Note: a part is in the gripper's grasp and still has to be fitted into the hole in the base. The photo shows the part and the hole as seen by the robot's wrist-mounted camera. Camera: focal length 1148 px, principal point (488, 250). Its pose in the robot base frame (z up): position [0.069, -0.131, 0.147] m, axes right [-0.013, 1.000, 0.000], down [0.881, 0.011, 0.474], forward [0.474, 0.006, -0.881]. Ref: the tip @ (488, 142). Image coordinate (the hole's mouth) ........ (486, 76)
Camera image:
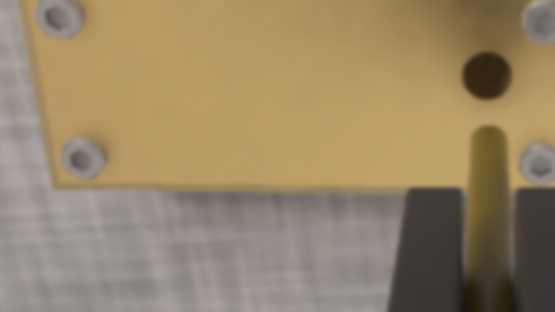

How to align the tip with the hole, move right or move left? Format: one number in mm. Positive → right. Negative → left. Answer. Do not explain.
-0.2
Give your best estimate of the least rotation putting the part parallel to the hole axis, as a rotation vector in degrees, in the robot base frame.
[0, 0, 0]
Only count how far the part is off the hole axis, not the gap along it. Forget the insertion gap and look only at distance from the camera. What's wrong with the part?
Too far from the camera.
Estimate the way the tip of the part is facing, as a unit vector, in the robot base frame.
[0.00, 0.00, -1.00]
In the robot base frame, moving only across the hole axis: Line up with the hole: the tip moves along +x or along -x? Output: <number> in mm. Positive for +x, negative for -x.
-4.6
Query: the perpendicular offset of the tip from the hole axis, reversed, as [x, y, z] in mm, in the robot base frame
[-4.6, -0.3, 0.0]
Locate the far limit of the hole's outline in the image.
(486, 100)
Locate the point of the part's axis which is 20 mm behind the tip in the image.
(488, 223)
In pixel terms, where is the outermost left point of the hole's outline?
(461, 76)
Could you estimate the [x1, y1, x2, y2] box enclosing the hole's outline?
[461, 52, 512, 100]
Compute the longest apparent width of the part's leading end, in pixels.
39
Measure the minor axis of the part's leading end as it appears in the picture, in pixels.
36
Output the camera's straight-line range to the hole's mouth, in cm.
13.5 cm
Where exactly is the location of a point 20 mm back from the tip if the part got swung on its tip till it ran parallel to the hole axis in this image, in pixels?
(488, 223)
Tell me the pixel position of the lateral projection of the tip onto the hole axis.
(486, 103)
